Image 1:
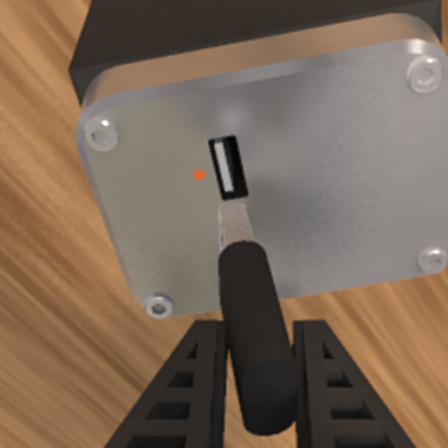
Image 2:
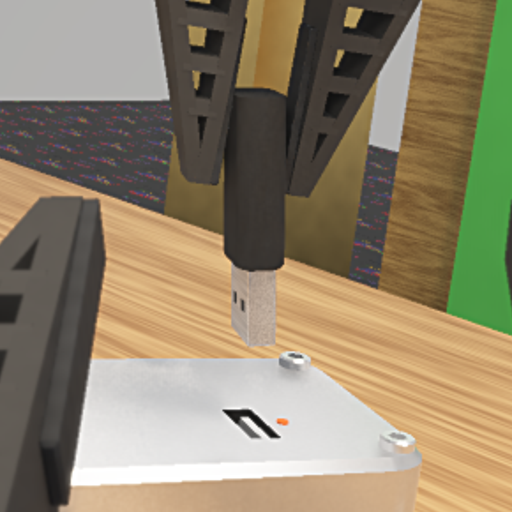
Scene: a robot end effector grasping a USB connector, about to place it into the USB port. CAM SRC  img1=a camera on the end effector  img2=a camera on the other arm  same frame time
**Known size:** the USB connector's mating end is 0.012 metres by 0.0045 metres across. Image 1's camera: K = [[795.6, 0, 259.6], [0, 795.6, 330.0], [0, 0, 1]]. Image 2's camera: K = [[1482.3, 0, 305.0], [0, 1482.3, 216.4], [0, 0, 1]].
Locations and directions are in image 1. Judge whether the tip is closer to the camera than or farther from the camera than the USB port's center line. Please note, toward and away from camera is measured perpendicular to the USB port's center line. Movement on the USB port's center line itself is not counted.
farther
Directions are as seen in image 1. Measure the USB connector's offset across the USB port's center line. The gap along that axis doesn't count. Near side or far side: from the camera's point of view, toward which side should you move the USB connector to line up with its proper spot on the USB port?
Near side
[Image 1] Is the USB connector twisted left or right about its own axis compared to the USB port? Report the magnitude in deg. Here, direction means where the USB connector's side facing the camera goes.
right, 10°
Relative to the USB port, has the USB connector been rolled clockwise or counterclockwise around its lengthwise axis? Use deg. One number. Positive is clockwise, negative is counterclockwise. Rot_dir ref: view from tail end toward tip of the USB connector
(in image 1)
10
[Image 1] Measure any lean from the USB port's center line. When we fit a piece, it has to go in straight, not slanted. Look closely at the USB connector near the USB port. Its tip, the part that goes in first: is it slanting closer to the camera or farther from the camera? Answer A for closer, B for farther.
A
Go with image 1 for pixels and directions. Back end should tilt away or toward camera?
toward
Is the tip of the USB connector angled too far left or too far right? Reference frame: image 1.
Too far left
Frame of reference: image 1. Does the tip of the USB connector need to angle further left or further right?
Further right
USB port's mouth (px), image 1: (228, 168)
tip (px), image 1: (232, 232)
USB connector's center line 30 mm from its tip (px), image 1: (260, 357)
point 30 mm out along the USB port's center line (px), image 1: (231, 270)
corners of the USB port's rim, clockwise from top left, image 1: (207, 139), (236, 134), (249, 196), (222, 201)
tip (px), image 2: (253, 336)
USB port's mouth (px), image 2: (251, 423)
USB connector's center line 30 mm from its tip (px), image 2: (254, 145)
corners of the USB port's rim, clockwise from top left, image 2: (221, 409), (250, 408), (282, 438), (251, 439)
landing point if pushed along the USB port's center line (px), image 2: (242, 412)
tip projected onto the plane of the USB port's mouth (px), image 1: (230, 193)
